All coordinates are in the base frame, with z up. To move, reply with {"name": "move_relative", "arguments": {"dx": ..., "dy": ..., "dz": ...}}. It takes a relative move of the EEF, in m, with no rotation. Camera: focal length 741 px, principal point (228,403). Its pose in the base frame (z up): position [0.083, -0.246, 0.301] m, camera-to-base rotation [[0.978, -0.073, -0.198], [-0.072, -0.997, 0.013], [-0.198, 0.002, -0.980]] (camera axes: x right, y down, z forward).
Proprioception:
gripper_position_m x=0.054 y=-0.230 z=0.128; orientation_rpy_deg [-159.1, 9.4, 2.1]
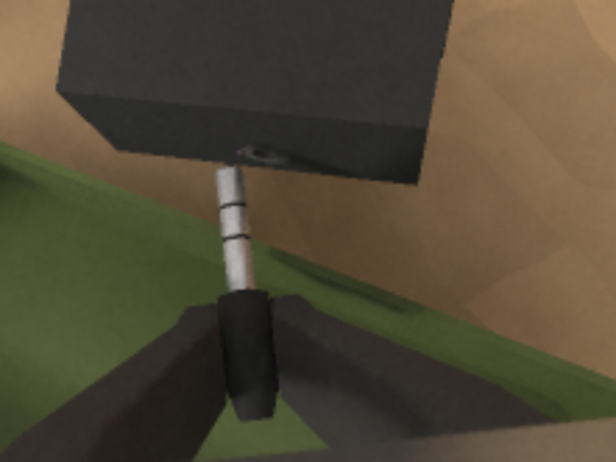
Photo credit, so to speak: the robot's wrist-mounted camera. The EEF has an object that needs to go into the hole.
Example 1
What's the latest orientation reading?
[-159.1, 9.4, 2.1]
